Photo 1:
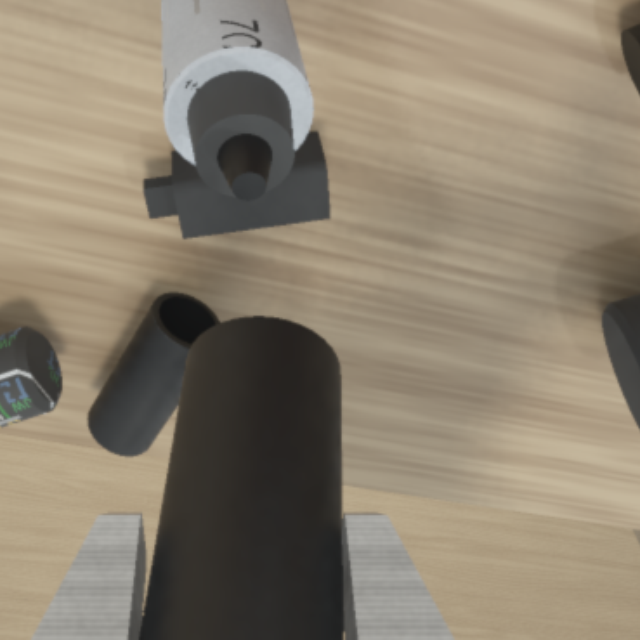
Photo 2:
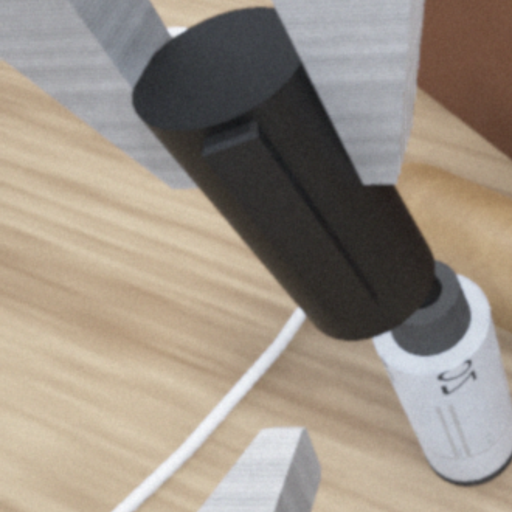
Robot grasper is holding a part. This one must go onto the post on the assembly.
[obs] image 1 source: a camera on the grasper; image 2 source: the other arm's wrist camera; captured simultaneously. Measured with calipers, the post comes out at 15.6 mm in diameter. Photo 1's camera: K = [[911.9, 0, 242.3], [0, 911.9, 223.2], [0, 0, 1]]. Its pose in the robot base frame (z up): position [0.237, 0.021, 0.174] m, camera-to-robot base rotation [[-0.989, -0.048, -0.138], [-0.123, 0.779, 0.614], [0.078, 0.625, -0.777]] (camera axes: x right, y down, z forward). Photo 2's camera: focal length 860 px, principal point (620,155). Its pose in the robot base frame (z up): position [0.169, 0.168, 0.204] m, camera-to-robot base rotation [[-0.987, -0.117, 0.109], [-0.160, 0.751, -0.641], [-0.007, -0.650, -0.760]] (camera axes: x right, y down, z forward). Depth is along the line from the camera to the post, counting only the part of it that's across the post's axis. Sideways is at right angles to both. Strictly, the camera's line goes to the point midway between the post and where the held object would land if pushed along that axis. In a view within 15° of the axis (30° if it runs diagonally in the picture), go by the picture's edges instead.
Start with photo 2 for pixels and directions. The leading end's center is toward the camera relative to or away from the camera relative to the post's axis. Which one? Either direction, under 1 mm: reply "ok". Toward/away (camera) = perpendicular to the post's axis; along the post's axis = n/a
toward
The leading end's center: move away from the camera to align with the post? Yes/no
yes
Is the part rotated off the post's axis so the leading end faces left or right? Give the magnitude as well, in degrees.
right, 7.5°
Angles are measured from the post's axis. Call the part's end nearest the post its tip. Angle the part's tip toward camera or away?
away
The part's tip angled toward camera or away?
toward
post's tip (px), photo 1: (249,186)
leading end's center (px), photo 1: (263,370)
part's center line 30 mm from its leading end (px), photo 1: (245,590)
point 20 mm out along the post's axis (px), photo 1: (263,288)
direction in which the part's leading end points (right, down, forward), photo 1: [0.08, -0.62, 0.78]
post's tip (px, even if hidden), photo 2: (413,269)
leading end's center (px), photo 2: (371,282)
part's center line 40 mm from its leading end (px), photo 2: (239,92)
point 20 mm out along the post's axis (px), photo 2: (389,200)
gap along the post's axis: 19.3 mm
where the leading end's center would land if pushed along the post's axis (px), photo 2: (397,345)
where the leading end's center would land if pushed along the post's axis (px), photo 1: (250,269)
